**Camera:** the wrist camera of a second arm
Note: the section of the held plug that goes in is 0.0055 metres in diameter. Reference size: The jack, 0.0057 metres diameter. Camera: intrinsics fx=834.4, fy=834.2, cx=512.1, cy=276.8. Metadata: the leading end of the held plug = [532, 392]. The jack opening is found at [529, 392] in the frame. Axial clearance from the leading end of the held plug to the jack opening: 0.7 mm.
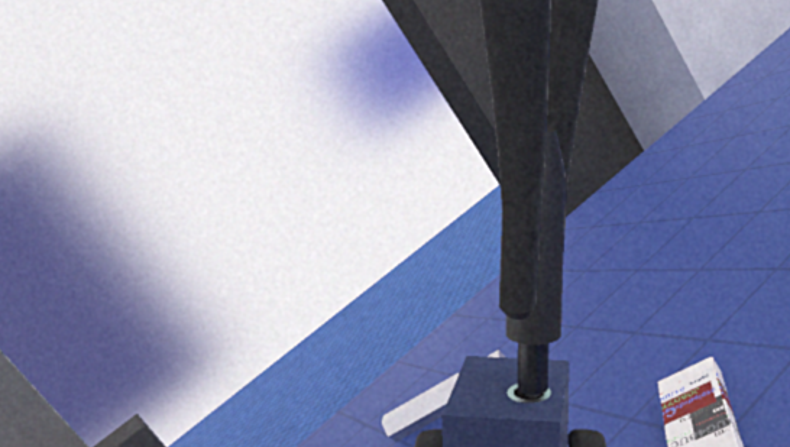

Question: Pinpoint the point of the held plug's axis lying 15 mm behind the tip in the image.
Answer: [533, 313]

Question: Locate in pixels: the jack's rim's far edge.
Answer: [529, 385]

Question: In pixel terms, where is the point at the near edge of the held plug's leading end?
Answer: [532, 397]

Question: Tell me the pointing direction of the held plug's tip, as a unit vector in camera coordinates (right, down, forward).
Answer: [-0.01, 0.96, 0.29]

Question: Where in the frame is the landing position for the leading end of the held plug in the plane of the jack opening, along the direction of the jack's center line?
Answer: [532, 396]

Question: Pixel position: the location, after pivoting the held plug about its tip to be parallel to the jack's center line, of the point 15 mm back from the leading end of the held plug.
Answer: [532, 314]

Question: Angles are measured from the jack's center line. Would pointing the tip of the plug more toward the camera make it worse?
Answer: Yes

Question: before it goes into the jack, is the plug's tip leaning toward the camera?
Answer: yes
